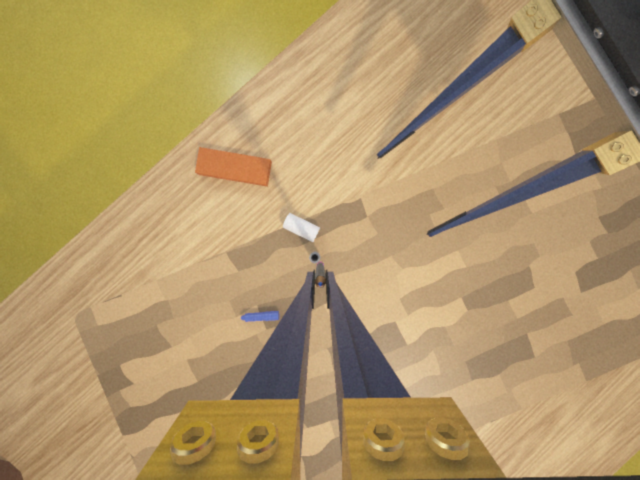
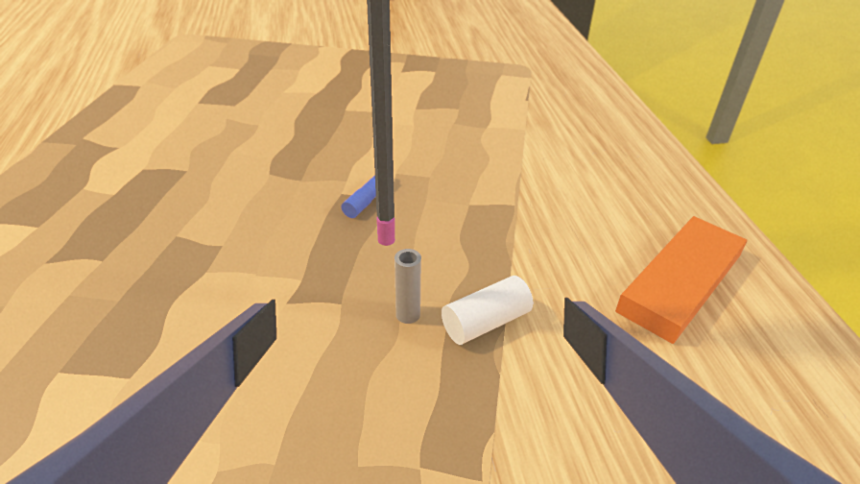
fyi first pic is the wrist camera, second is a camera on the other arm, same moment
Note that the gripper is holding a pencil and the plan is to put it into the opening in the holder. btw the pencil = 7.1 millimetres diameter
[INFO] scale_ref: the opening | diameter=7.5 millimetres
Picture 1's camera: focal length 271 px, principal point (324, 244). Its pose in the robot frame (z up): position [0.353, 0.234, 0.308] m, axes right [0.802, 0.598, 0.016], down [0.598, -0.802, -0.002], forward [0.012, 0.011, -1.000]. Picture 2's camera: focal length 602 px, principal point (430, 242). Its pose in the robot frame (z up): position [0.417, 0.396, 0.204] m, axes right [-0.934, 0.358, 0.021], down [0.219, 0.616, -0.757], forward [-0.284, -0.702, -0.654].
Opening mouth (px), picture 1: (314, 257)
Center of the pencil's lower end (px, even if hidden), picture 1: (320, 264)
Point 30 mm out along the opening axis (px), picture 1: (314, 259)
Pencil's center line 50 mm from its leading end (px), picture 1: (320, 269)
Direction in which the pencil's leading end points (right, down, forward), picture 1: [-0.02, 0.00, 1.00]
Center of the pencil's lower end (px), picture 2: (386, 241)
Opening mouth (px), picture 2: (407, 257)
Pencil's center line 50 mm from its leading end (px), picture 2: (382, 133)
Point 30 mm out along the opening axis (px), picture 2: (407, 199)
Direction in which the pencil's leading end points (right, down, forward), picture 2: [-0.02, 0.76, 0.65]
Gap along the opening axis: 9.7 mm
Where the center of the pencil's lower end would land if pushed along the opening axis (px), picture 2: (387, 259)
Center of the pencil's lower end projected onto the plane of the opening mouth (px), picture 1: (320, 264)

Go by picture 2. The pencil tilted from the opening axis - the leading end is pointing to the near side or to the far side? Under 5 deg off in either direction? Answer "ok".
ok

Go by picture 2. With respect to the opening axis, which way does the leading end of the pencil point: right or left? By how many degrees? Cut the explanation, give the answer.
0 deg

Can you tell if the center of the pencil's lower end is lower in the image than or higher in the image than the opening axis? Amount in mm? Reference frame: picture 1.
Lower, 6.6 mm

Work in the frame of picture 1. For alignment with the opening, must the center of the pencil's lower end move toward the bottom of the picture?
No
